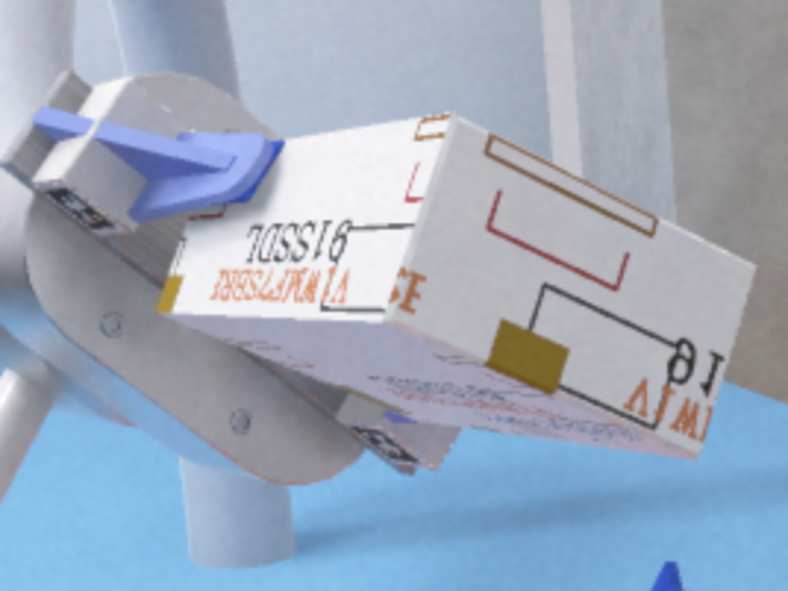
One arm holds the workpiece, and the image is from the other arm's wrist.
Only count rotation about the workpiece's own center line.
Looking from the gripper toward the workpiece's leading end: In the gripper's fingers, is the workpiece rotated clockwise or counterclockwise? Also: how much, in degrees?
Clockwise, 14 degrees
